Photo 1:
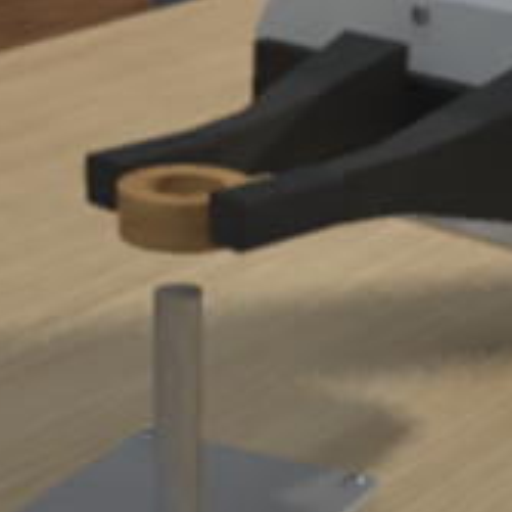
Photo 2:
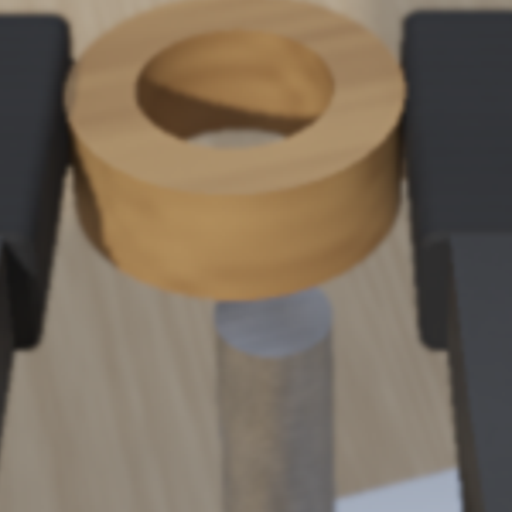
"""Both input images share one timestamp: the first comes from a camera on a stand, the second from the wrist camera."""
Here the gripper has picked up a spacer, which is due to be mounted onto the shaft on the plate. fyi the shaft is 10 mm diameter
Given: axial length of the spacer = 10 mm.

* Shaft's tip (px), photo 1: (178, 290)
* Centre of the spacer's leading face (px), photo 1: (185, 233)
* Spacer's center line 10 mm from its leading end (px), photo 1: (185, 185)
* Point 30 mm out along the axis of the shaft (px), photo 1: (178, 146)
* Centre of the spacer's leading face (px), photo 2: (238, 190)
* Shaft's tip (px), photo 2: (273, 314)
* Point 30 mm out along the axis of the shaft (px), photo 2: (263, 13)
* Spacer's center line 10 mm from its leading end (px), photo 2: (234, 89)
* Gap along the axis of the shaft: 12.7 mm
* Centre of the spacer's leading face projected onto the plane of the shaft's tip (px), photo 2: (242, 310)
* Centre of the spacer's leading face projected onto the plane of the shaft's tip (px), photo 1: (185, 294)
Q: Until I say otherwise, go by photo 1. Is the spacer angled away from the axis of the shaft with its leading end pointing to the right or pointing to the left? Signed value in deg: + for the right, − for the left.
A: 0
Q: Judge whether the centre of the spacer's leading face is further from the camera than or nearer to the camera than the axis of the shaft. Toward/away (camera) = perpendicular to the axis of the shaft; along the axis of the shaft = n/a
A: Nearer
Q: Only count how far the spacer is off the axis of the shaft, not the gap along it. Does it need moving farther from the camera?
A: Yes.
